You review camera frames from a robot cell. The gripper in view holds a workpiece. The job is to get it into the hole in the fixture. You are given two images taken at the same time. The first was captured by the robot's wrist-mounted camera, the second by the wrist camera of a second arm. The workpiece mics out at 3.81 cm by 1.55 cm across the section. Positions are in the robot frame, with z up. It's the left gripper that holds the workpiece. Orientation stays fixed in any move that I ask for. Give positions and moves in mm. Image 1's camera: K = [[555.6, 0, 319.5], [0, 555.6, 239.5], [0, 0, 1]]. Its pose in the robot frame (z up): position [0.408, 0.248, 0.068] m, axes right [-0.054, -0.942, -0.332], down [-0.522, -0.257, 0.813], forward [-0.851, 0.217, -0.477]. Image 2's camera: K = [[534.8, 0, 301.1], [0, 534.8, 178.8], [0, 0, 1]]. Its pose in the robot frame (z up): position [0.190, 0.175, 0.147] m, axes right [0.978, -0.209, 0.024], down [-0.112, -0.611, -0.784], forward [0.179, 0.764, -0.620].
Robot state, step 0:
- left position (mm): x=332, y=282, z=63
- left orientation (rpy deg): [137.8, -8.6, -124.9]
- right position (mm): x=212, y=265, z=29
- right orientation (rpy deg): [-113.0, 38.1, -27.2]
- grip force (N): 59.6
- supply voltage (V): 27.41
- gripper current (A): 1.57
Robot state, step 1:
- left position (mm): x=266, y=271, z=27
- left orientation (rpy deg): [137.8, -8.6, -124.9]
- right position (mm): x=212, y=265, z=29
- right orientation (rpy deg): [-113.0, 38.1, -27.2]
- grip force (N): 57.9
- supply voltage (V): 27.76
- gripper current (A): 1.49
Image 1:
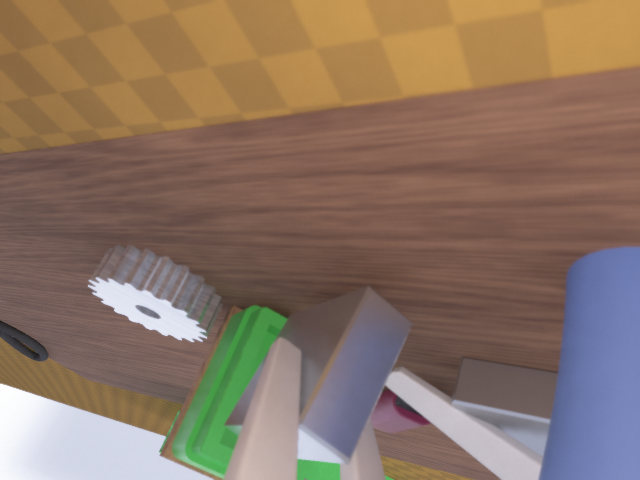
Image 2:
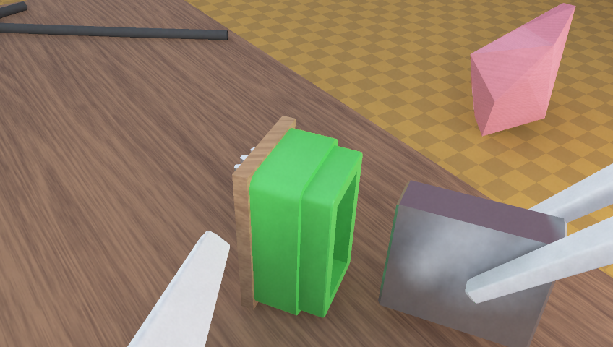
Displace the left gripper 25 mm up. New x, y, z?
x=266, y=271, z=52

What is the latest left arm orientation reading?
[137.8, -8.6, -124.9]

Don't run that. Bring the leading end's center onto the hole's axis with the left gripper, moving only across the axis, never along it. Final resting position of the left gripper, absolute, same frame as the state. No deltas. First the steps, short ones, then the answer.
Now at x=266, y=271, z=27
Move by x=-3, y=-4, z=0
x: 266 - 3 = 263
y: 271 - 4 = 267
z: 27 + 0 = 27
Answer: x=263, y=267, z=27

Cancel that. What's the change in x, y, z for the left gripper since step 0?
x=-66, y=-11, z=-36
